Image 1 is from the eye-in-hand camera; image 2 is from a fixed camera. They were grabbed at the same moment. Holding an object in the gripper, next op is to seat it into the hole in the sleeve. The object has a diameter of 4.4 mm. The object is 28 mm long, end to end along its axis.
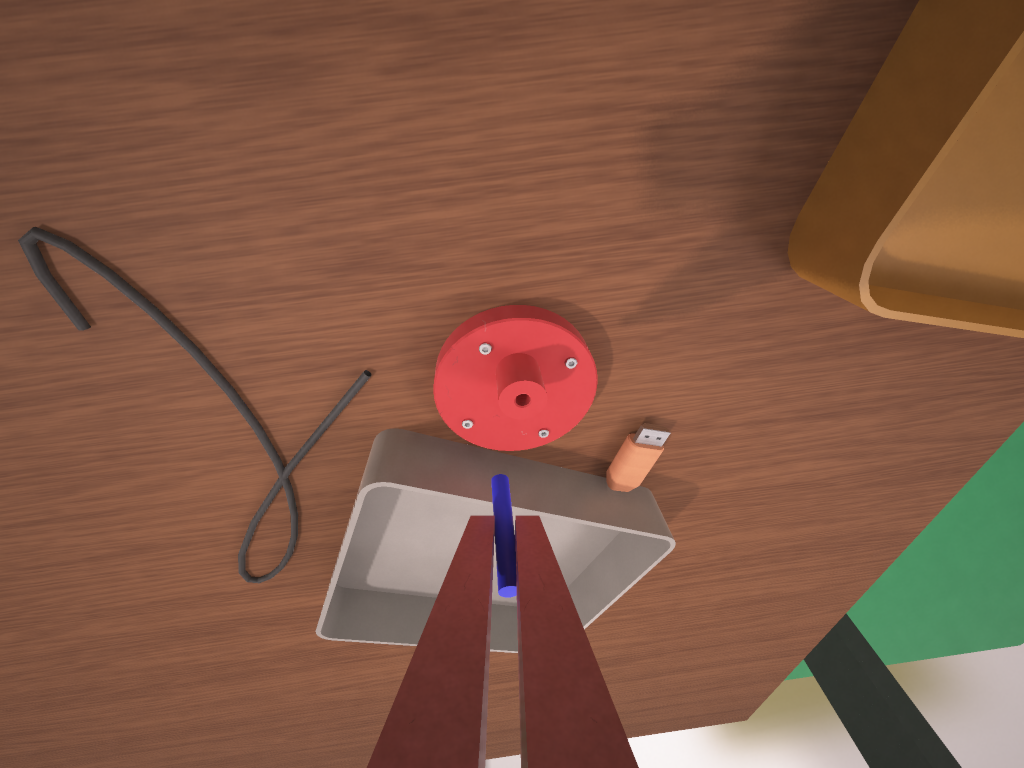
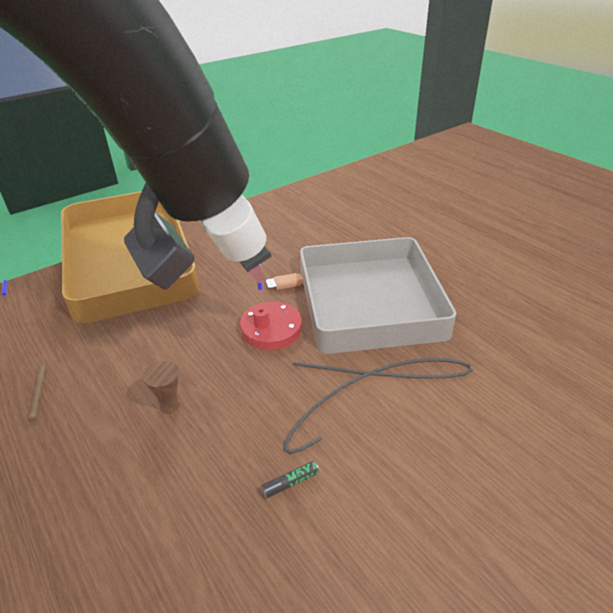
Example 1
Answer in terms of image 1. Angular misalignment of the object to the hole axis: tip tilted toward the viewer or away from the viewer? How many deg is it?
0°
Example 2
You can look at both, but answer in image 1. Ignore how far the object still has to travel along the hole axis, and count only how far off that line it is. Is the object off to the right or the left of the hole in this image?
The left
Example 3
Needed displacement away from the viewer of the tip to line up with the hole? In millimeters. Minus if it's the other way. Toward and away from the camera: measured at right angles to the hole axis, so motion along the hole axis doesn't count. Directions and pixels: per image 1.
3.4
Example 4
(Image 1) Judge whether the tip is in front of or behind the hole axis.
In front
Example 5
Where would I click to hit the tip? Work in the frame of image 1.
(500, 480)
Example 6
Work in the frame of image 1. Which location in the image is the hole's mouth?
(523, 400)
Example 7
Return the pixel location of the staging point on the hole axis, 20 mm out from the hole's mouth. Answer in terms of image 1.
(531, 443)
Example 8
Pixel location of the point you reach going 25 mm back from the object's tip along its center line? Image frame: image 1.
(508, 578)
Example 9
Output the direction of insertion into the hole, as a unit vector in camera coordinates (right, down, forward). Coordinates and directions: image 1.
[-0.09, -0.58, 0.81]
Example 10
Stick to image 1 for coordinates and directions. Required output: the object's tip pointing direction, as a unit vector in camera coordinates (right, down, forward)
[-0.09, -0.58, 0.81]
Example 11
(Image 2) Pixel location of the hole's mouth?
(260, 310)
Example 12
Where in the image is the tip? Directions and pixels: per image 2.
(260, 288)
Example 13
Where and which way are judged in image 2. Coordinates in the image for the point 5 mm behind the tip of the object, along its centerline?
(259, 284)
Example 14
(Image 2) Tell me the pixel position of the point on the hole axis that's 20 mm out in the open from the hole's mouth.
(259, 294)
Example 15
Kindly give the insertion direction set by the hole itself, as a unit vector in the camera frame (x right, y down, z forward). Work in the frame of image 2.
[0.02, 0.79, 0.61]
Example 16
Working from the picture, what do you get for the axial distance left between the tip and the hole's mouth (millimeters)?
34.7 mm
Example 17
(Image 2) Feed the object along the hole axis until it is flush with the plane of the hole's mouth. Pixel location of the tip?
(263, 317)
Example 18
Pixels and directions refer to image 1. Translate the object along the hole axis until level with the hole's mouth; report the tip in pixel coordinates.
(492, 396)
